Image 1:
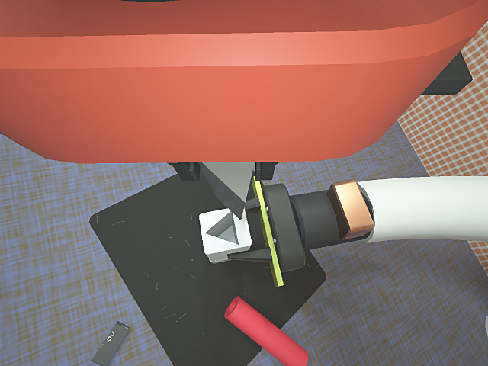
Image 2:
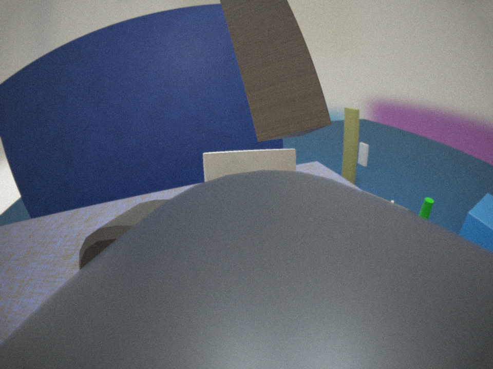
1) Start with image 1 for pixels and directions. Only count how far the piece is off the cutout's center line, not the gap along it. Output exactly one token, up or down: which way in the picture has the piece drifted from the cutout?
up
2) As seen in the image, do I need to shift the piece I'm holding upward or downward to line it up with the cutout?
downward
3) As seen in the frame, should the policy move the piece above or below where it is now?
Below
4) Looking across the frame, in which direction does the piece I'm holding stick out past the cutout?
To the right.
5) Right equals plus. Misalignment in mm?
9.4 mm
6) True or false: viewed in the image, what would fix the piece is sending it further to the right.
False
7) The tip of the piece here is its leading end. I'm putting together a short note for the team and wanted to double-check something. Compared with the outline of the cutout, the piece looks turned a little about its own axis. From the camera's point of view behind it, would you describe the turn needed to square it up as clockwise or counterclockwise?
Counterclockwise
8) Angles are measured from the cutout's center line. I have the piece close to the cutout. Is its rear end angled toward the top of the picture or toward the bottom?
Bottom
